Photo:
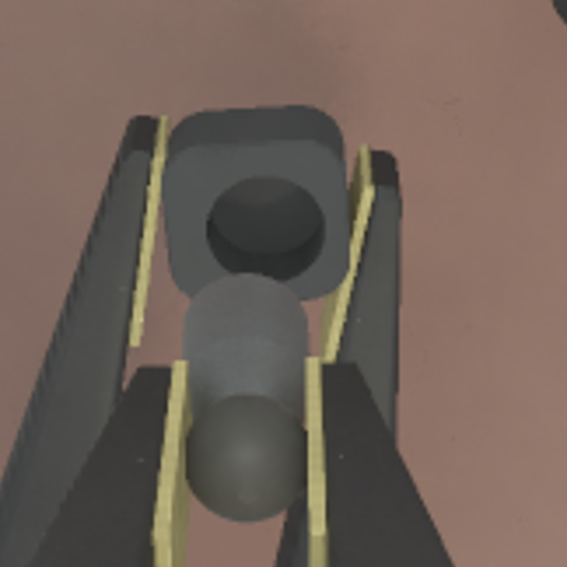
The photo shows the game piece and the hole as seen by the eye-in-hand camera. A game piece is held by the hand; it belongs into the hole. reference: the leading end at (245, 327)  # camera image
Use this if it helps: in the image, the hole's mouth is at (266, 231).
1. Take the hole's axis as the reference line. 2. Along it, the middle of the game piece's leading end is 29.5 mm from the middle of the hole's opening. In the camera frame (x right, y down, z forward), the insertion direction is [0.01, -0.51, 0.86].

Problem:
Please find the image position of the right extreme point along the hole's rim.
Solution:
(325, 233)
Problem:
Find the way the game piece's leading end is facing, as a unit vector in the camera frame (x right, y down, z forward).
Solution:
[-0.02, -0.51, 0.86]
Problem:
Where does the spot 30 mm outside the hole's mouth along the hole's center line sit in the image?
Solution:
(263, 315)
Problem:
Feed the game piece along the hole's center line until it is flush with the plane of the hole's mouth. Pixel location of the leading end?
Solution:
(249, 243)
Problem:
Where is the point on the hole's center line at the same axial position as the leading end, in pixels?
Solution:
(263, 314)
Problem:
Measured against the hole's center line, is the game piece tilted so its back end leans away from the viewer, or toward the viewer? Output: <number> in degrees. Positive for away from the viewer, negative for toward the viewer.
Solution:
0
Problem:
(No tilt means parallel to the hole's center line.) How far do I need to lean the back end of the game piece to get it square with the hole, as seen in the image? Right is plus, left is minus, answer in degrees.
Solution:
-2°
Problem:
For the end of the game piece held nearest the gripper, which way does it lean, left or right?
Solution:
right
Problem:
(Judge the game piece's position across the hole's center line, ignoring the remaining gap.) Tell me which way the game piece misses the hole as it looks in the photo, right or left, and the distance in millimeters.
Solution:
Left, 3 millimeters
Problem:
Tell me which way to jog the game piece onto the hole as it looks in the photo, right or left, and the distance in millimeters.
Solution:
Right, 3 millimeters
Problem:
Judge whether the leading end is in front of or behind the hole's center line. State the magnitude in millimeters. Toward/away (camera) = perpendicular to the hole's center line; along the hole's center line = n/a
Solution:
behind, 2 mm
